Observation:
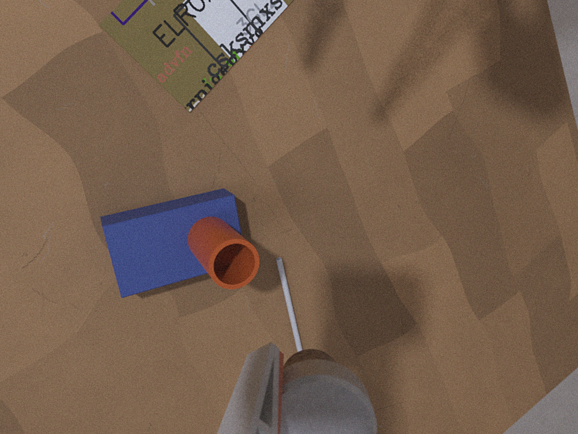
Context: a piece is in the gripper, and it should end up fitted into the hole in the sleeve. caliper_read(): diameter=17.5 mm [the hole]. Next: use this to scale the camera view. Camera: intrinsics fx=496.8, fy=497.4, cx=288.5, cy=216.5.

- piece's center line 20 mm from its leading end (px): (316, 422)
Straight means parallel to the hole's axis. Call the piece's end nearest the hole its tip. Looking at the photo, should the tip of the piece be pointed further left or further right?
It should be pointed further left.
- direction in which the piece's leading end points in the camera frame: [-0.02, -0.16, 0.99]
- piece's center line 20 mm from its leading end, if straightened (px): (350, 424)
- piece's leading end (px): (310, 376)
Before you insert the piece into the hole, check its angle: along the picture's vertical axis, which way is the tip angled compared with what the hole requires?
Down
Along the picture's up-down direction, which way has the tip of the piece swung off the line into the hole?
Downward
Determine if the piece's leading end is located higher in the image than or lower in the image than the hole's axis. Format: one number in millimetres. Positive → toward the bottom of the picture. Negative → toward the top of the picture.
0.8
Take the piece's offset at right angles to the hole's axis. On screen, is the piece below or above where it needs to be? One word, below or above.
below
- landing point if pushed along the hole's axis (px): (219, 268)
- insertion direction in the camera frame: [-0.39, -0.22, 0.90]
